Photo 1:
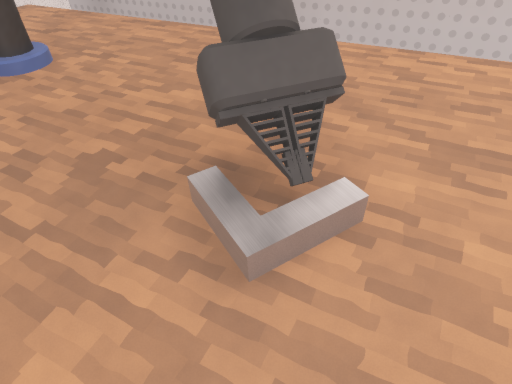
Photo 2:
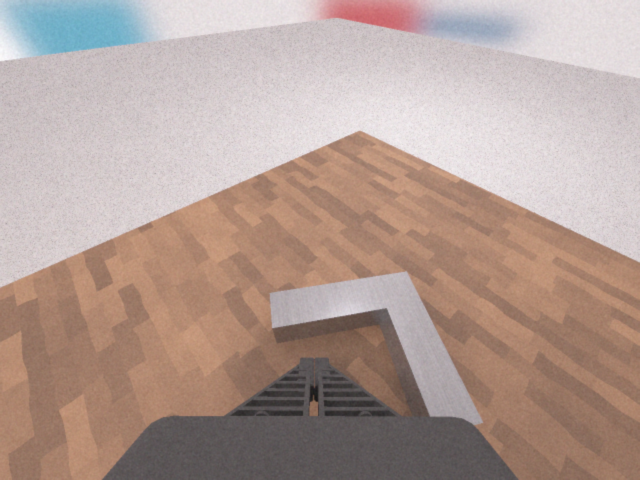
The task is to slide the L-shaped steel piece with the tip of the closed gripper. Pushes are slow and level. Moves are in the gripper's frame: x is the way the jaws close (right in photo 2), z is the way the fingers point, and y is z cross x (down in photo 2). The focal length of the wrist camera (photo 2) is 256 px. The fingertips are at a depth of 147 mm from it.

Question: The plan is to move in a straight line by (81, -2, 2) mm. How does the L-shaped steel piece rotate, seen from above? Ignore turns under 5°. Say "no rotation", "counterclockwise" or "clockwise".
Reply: counterclockwise

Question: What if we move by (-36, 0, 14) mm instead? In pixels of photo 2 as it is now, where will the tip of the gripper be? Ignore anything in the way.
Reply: (257, 352)

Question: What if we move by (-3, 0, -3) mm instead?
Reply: (309, 367)
